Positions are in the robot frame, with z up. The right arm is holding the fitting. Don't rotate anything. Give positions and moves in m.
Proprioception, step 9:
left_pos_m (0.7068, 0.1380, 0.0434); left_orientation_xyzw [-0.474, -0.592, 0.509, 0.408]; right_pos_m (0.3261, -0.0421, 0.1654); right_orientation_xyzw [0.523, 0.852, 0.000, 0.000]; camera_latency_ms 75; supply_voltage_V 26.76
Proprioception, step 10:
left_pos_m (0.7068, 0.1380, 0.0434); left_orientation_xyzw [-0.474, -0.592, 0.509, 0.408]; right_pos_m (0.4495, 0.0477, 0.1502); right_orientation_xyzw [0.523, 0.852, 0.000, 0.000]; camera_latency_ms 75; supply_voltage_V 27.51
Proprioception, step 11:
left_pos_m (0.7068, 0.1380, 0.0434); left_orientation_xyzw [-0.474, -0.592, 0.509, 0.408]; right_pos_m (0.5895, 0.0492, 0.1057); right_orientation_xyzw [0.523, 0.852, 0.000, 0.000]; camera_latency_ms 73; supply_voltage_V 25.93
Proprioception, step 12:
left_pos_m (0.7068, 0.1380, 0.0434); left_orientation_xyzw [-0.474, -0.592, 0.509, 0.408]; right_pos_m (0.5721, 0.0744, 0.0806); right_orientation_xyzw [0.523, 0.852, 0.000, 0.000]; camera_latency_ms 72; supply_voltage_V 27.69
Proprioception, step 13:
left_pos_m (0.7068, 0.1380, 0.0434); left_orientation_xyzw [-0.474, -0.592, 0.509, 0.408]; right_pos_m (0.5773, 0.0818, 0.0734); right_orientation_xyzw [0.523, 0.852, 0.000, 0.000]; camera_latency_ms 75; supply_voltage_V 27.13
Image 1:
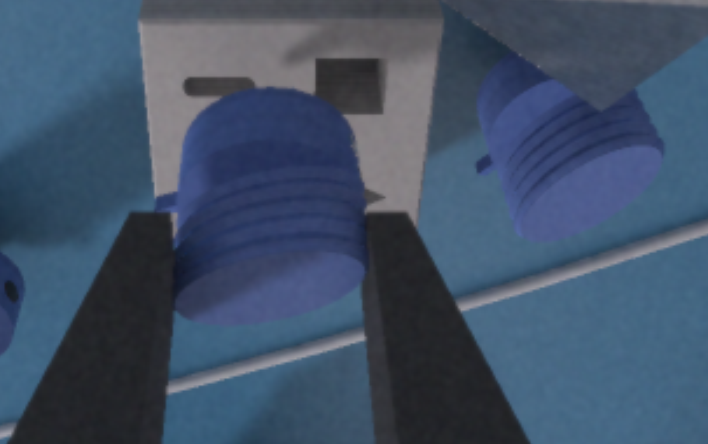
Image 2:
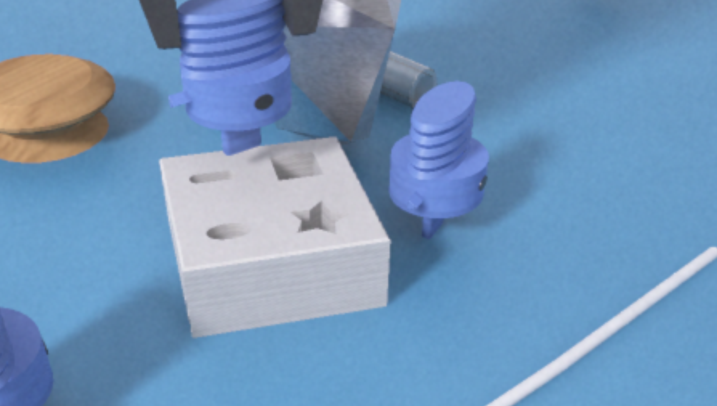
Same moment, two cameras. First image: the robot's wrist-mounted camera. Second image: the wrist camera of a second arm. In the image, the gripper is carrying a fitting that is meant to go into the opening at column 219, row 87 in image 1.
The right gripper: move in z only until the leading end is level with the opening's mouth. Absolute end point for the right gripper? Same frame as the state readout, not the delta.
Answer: (0.5773, 0.0818, 0.0666)
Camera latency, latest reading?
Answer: 75 ms
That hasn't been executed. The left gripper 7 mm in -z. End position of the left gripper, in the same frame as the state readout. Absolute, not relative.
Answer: (0.7068, 0.1380, 0.0364)
